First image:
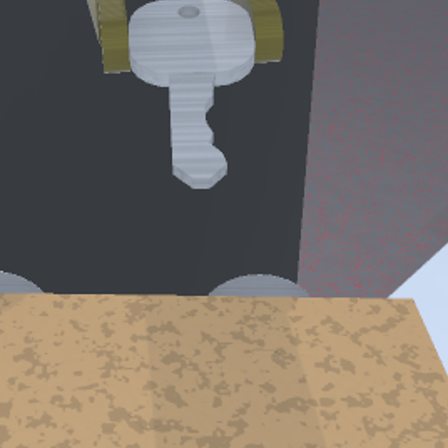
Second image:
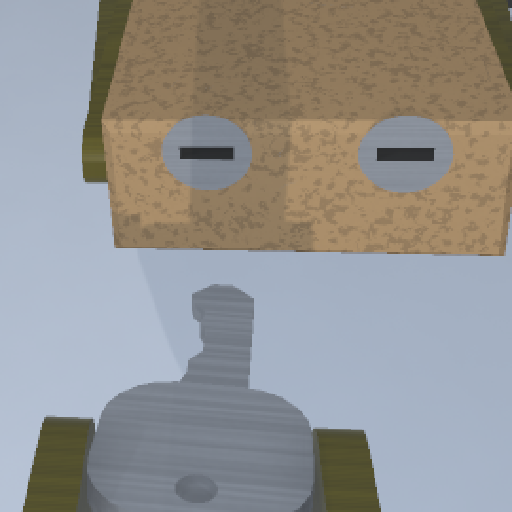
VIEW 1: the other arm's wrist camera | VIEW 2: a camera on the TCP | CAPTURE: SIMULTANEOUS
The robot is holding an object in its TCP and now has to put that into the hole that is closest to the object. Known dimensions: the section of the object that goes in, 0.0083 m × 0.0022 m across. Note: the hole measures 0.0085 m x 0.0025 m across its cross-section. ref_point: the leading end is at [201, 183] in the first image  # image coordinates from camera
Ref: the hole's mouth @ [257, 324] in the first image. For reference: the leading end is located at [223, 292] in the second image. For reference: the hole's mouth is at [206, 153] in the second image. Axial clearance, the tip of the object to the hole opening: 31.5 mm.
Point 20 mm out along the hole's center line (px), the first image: [237, 225]
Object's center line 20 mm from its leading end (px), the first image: [194, 95]
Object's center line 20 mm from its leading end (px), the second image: [212, 376]
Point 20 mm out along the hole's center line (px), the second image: [199, 233]
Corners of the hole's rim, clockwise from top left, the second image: [179, 146], [233, 146], [234, 159], [180, 159]
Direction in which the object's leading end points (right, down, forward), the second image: [0.15, -0.26, 0.95]
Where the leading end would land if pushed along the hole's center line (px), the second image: [231, 155]
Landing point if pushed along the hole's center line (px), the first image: [223, 327]
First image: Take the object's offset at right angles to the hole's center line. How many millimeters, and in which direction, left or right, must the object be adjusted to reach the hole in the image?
4 mm, right
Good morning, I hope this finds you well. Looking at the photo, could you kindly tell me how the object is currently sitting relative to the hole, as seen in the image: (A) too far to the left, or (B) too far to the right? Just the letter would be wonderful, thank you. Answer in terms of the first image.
A
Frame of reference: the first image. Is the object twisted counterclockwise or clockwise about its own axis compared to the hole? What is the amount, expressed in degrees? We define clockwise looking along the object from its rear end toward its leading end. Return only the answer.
2° clockwise
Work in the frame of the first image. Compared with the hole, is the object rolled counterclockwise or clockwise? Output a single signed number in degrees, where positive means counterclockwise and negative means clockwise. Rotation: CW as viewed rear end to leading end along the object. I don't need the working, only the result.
-2
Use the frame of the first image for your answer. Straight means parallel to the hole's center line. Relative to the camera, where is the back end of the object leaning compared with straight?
Toward the camera
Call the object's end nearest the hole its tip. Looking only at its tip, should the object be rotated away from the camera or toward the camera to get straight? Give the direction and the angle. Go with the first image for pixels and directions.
Toward the camera, 14°
